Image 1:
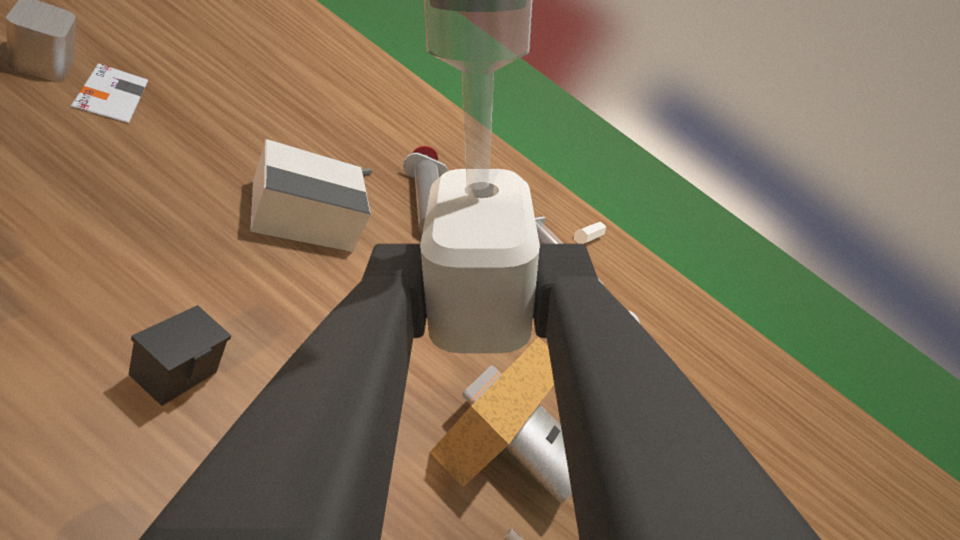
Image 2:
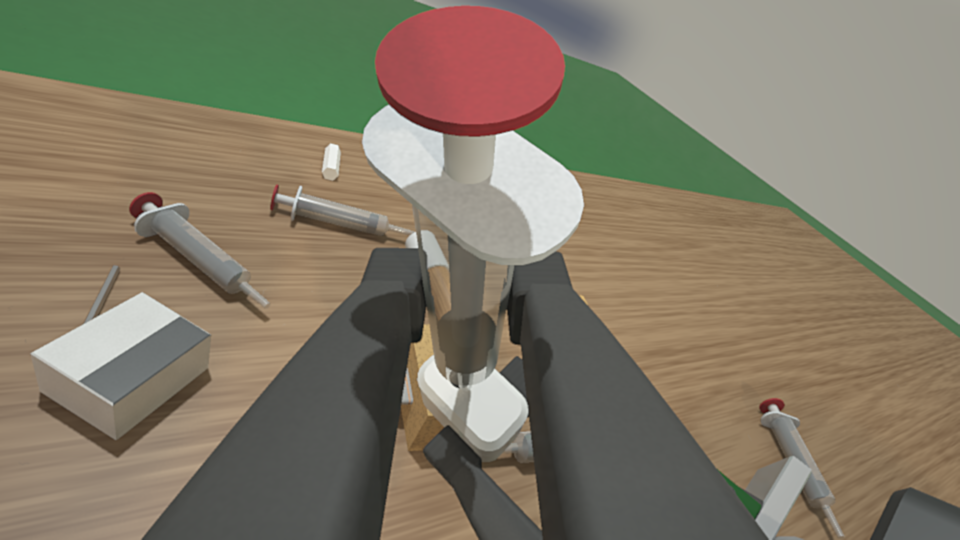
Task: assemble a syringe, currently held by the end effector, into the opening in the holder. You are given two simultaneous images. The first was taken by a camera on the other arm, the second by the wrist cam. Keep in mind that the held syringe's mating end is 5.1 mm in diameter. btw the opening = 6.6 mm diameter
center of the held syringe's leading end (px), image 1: (477, 184)
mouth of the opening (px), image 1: (481, 189)
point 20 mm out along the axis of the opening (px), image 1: (482, 81)
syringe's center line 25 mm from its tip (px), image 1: (478, 33)
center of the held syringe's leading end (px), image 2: (465, 383)
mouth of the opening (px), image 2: (460, 377)
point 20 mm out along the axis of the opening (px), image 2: (460, 353)
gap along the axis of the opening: 2.7 mm
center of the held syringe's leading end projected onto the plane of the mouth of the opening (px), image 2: (465, 386)
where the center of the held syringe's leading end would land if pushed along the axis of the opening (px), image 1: (477, 197)
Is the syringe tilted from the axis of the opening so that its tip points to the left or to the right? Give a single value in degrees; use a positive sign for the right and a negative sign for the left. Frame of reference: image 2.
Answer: +0.1
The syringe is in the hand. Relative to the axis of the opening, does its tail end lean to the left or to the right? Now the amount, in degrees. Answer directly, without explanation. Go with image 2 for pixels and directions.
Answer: left, 0.1°
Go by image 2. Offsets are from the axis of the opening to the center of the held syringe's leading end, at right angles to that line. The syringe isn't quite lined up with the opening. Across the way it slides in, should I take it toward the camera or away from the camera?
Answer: away
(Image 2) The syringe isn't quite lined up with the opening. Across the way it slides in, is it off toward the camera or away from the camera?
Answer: toward
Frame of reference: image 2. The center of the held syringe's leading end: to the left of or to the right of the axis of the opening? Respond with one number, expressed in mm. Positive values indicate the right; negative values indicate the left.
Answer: +1.6
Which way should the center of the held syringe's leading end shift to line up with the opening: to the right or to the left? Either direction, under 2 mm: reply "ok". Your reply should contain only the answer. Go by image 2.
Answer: ok
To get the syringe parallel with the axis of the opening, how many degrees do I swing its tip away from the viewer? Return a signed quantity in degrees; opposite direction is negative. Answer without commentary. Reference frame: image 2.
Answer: +0.7
